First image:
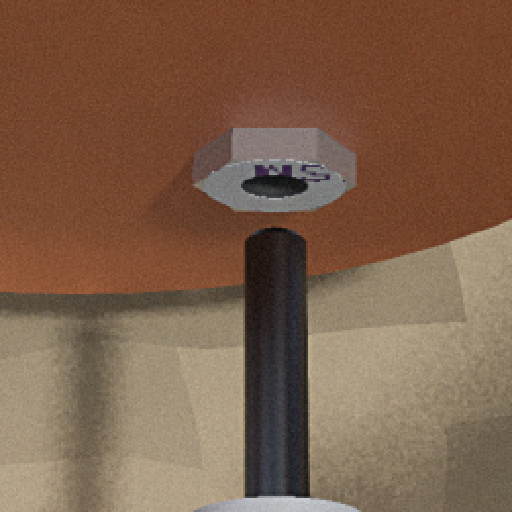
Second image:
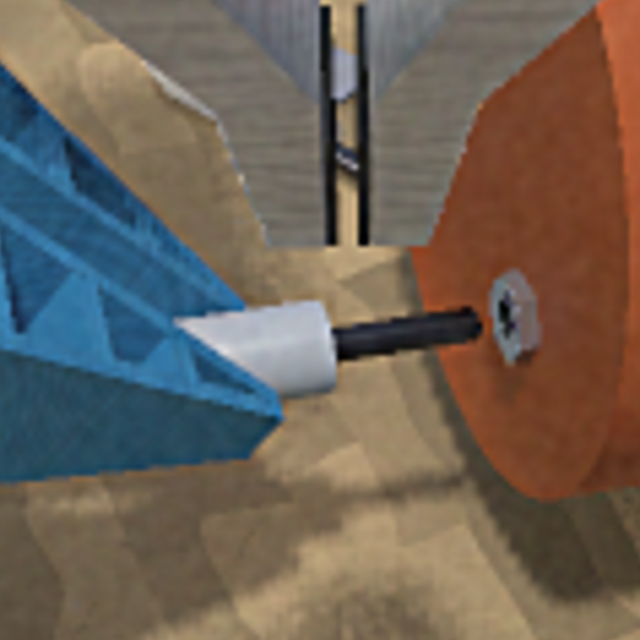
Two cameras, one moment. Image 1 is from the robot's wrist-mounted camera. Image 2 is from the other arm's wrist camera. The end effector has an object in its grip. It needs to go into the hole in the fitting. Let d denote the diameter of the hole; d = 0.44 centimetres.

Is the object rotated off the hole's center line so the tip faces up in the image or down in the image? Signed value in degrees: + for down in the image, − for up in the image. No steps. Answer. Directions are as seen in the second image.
0
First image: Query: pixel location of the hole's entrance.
(274, 185)
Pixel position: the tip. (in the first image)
(275, 234)
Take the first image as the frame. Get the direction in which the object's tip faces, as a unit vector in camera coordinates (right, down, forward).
[0.01, -0.89, 0.45]
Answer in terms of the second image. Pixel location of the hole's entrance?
(505, 319)
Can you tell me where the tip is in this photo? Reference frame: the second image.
(477, 323)
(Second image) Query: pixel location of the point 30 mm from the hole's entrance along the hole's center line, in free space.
(246, 357)
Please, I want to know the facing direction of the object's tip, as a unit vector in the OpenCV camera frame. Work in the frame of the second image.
[0.97, -0.13, 0.19]
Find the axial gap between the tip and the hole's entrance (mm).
3.3 mm
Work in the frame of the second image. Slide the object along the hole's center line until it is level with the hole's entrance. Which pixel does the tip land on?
(505, 319)
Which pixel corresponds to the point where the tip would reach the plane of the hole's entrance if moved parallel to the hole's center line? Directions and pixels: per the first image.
(275, 185)
